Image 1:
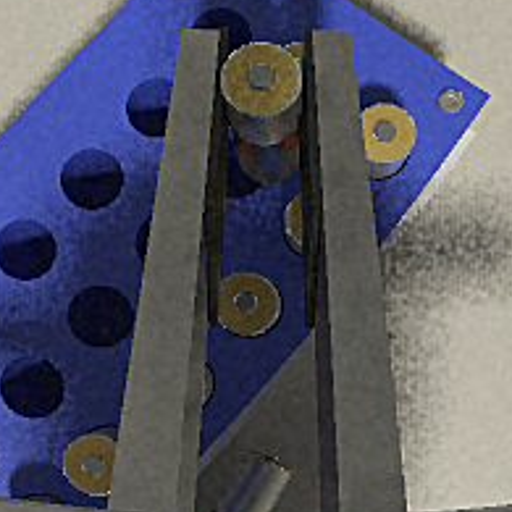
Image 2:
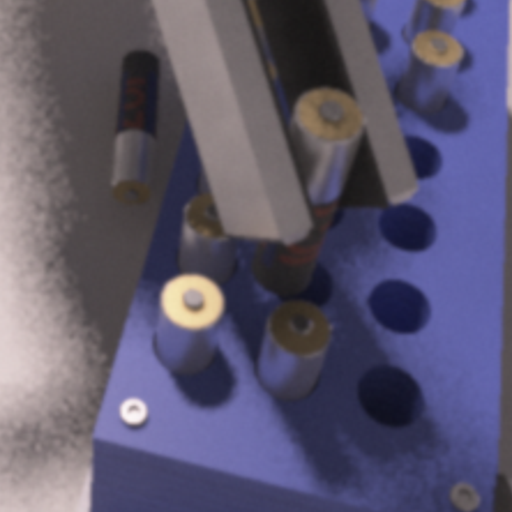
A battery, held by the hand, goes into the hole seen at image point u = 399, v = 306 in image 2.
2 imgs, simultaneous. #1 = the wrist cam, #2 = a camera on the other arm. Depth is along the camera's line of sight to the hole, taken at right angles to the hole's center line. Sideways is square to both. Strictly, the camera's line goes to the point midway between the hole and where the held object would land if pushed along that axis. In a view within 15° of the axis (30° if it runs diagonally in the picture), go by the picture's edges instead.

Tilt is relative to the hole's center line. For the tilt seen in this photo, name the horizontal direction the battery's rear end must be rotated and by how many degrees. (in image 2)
Left, 2°
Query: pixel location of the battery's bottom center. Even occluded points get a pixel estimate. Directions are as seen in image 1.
[270, 154]
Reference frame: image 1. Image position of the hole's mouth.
[157, 107]
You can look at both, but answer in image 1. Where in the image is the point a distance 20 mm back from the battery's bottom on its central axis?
[266, 125]
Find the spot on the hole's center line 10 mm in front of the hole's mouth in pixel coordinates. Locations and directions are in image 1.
[150, 93]
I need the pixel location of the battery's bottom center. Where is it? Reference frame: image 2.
[280, 271]
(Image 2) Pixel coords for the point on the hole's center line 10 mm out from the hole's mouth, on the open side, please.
[412, 276]
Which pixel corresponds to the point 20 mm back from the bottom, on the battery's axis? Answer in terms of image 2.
[301, 206]
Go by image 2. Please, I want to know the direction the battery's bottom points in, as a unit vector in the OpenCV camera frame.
[-0.09, 0.67, 0.74]
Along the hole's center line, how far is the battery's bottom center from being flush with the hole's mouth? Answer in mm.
8.9 mm
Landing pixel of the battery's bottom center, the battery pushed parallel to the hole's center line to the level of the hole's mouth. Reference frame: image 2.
[273, 297]
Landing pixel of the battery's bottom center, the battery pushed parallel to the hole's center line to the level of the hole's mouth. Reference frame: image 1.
[270, 164]
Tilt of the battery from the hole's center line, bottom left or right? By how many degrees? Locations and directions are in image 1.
0°
